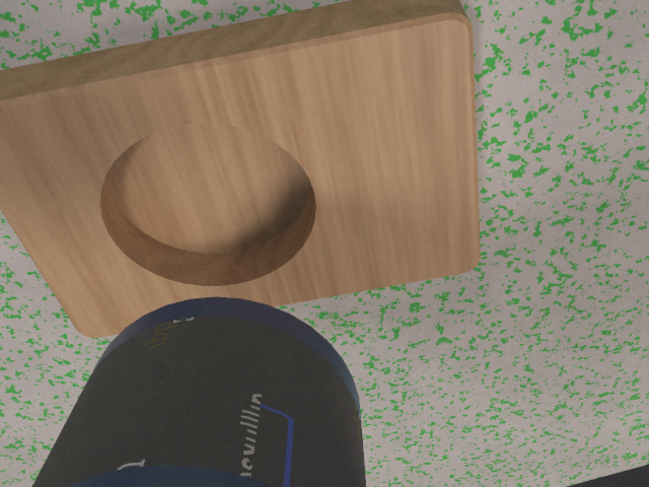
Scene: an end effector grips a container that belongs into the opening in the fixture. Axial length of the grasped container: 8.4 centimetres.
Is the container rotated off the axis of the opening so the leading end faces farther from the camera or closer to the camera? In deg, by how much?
farther, 20°

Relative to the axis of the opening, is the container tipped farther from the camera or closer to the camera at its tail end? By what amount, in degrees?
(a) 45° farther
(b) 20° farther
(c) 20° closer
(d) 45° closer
c

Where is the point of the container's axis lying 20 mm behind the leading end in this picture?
(214, 468)

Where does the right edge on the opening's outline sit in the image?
(315, 216)

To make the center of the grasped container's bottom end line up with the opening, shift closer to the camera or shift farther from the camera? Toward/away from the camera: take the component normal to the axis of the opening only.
farther

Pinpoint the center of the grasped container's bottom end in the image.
(225, 413)

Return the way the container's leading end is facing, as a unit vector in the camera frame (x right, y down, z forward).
[0.00, -0.39, 0.92]

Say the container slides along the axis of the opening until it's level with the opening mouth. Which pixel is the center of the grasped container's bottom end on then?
(229, 209)

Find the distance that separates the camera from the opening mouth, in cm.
23.7 cm

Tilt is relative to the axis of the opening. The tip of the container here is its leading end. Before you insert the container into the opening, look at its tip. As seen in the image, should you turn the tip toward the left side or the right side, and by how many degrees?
The left side, 7 degrees

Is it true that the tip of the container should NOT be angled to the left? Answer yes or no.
no

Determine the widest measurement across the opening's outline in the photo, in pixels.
216 px

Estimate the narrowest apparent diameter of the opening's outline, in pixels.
162 px

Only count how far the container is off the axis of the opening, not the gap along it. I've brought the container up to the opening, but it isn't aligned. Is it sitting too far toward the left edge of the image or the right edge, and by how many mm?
The right edge, 6 mm

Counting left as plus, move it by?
6 mm

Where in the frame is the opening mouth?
(210, 212)

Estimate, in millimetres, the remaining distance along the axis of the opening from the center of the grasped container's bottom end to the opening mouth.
75 mm
